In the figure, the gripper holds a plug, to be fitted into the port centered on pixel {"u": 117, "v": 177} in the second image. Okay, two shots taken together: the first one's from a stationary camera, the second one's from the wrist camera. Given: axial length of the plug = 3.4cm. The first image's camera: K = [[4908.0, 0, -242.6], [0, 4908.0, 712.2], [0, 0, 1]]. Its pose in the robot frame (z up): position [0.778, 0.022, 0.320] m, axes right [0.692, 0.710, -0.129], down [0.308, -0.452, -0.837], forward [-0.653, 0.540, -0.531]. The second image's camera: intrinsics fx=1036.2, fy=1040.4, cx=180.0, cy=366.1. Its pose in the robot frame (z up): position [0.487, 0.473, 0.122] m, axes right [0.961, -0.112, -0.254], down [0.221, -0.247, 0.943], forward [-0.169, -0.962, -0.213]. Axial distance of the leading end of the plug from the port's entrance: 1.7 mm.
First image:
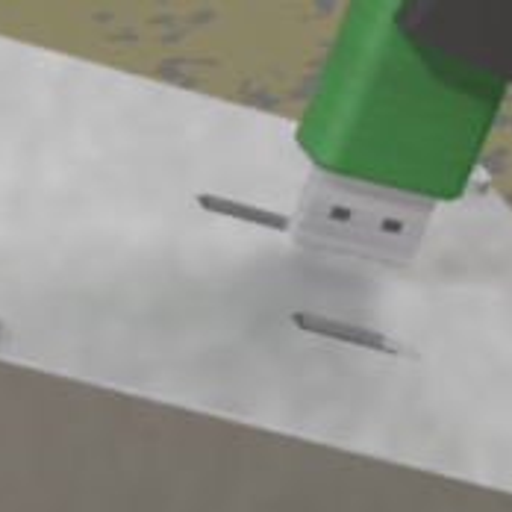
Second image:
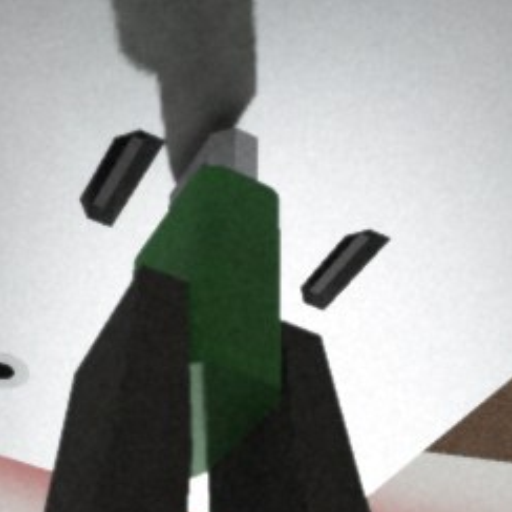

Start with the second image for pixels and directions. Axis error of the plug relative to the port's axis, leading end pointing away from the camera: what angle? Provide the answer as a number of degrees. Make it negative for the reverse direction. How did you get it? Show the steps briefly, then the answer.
Leading end at (207, 171)
30 mm back along its center line: (195, 393)
If it were straight, that would be at (201, 386)
The difference has a component of 6.8 px farther from the camera
At about 6.83 px/mm, that's 6.8 / 6.83 = 1.0 mm
Its tail end leans asin(1.0 / 30) = 2° that way, so its leading end points closer to the camera
Answer: -2

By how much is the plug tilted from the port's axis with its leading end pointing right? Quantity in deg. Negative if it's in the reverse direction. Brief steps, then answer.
Leading end at (207, 171)
30 mm back along its center line: (195, 393)
If it were straight, that would be at (201, 386)
The difference has a component of 5.2 px left
At about 10.93 px/mm, that's 5.2 / 10.93 = 0.5 mm
Its tail end leans asin(0.5 / 30) = 1° that way, so its leading end points right
Answer: +1

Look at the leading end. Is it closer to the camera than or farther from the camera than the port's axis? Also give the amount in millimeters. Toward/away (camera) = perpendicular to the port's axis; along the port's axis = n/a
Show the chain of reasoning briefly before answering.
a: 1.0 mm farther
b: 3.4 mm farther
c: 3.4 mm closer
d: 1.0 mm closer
The second image: leading end at (207, 171), port at (117, 177)
The first image: leading end at (343, 247), port at (256, 215)
Let g be the gap along the axis, d the offset away from the second image's camera, and s the offset to the right in the second image
s ≈ 10.0 mm
In the second image it looks -1.9 mm out along the axis: 0.65 g + 0.76 d - 0.05 s = -1.9
In the first image it looks 0.7 mm out along the axis: 0.96 g - 0.21 d - 0.17 s = 0.7
Solving: g = 1.8 mm, d = -3.4 mm
Answer: c

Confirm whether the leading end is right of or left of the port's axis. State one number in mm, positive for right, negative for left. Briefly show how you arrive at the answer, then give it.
Leading end at (207, 171), port at (117, 177)
Gap along the axis ≈ 1.7 mm
Pushed straight in, it lands at (208, 161)
Its miss has a component of 89.5 px right
Scale that way ≈ 8.96 px/mm
Offset = 89.5 / 8.96 = 10.0 mm
Answer: +10.0
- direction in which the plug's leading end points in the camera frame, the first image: [-0.32, 0.86, 0.40]
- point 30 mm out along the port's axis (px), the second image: (93, 386)
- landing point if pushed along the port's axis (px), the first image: (337, 261)

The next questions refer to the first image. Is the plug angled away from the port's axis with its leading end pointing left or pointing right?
right

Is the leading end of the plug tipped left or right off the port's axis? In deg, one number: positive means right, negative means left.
+2

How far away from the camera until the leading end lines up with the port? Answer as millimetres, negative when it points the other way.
+3.6

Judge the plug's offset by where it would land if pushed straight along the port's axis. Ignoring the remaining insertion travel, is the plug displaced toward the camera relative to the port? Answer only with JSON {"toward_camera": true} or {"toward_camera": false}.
{"toward_camera": true}
